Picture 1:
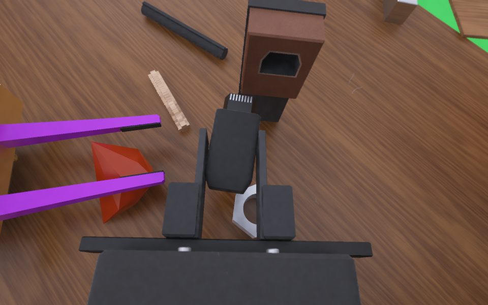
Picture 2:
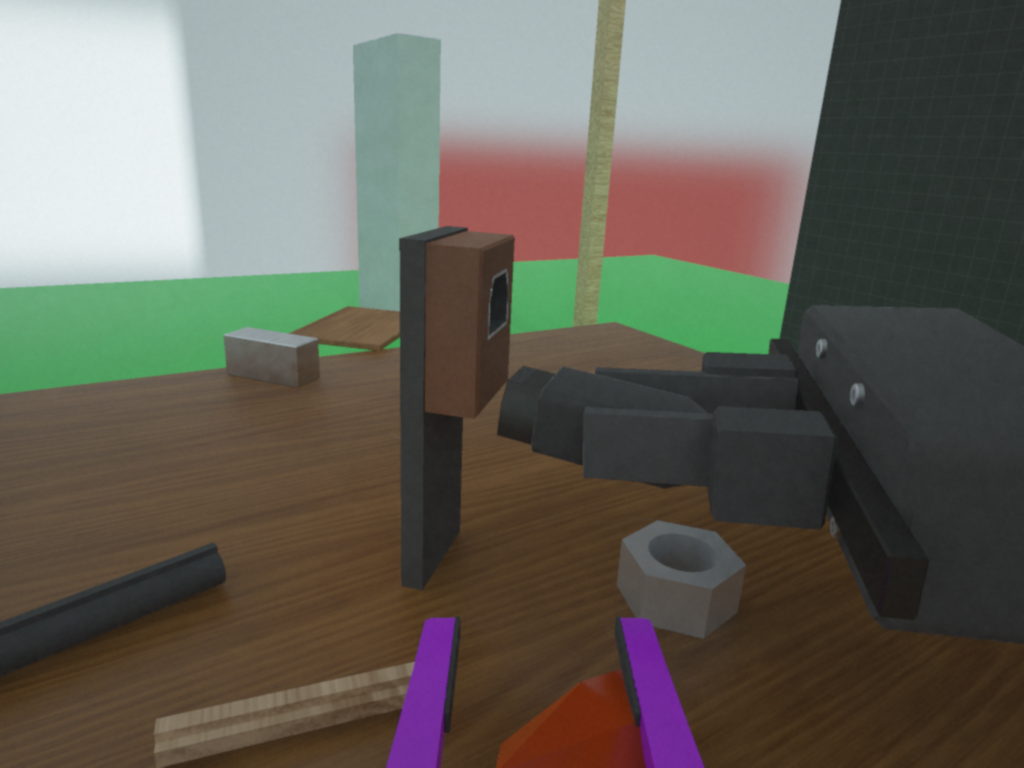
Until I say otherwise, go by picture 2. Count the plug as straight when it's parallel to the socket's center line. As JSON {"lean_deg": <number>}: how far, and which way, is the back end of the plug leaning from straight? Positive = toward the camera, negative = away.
{"lean_deg": 2.4}
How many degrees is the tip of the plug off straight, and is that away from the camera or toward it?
2.4°, away from the camera
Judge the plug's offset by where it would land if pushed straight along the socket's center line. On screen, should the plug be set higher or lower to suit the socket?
higher
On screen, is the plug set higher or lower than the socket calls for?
lower
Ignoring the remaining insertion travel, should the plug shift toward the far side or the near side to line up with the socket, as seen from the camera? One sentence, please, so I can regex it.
It should shift toward the far side.
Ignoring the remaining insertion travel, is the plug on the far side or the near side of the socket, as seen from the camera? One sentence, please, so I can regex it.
It is on the near side.
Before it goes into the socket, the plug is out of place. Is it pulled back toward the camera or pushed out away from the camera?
Pulled back
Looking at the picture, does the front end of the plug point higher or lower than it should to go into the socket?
higher
